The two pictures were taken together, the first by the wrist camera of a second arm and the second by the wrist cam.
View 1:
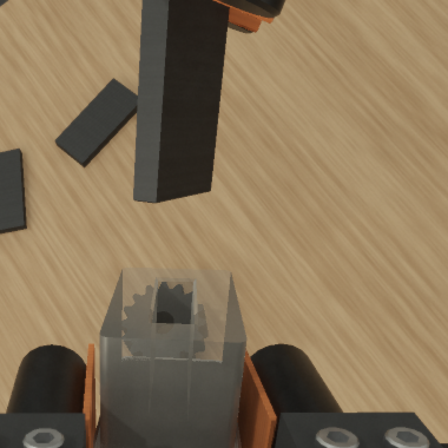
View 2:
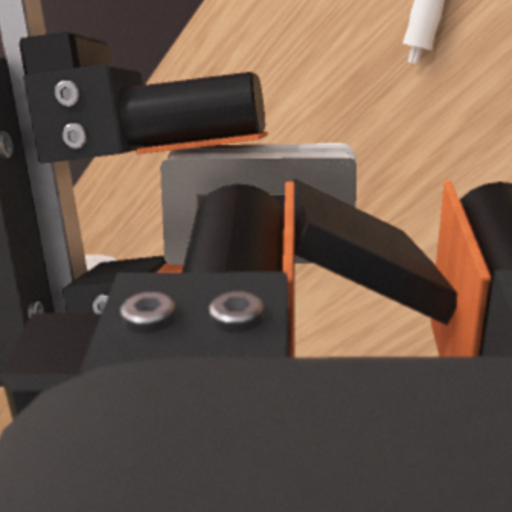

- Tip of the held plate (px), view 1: (174, 196)
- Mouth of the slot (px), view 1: (174, 298)
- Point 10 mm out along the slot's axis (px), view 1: (178, 234)
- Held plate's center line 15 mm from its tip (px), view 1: (182, 96)
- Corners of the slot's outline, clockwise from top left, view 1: (158, 278), (193, 279), (194, 323), (151, 321)
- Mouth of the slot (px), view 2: (259, 211)
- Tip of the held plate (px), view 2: (343, 215)
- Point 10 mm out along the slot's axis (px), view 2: (256, 219)
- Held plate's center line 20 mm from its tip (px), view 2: (357, 237)
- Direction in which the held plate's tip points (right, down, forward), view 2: [-0.02, -0.25, 0.97]
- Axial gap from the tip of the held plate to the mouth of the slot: 13.2 mm
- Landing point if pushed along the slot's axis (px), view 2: (339, 205)
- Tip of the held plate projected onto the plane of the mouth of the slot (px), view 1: (170, 273)
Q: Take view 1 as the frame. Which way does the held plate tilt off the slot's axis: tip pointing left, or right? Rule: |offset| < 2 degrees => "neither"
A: neither
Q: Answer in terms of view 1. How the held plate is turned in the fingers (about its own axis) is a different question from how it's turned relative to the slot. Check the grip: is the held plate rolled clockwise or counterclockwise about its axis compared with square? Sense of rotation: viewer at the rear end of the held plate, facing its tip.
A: Clockwise
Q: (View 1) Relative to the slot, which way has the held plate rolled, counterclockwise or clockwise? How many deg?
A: 26 degrees clockwise
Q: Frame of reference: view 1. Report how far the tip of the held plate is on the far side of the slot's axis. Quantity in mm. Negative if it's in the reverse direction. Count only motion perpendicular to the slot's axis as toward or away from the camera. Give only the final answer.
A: 15.1
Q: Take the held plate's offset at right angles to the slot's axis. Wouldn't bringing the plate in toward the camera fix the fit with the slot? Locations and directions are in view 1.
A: Yes
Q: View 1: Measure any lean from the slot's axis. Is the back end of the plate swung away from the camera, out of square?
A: Yes
